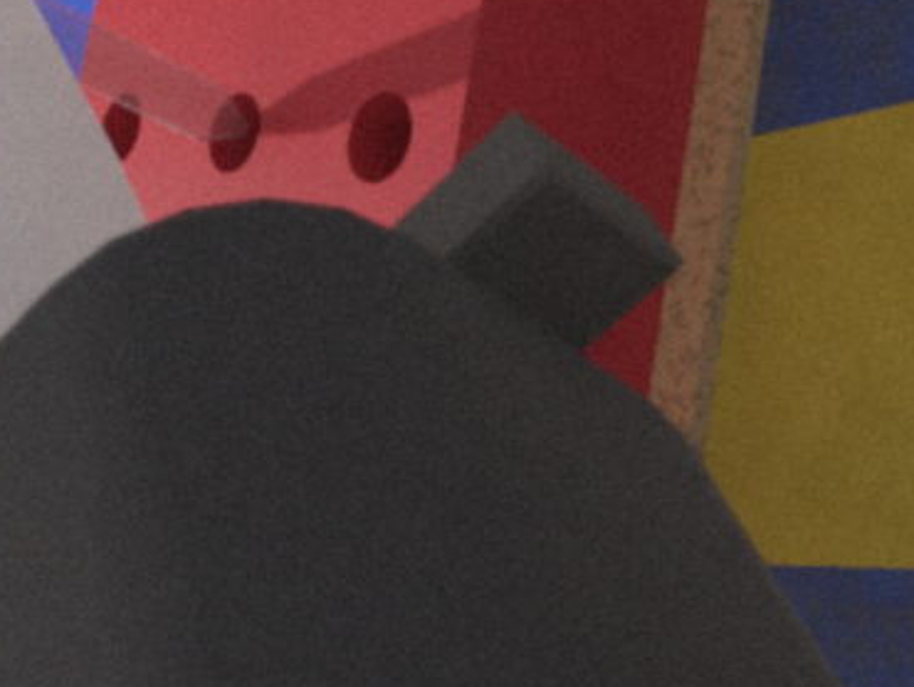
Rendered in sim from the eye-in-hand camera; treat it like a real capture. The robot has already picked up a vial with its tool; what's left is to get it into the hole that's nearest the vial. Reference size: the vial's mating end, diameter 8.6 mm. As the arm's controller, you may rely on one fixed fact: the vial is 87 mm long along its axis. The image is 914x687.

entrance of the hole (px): (234, 132)
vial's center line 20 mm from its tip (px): (150, 84)
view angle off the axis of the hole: 55°
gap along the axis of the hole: 0.4 mm
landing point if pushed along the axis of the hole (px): (244, 130)
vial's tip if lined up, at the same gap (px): (232, 131)
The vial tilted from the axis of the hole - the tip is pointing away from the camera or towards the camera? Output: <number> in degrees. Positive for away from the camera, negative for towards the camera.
10
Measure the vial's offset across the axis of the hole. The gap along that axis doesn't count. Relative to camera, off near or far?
Near
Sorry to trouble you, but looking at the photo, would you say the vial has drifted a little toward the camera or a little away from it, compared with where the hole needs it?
toward
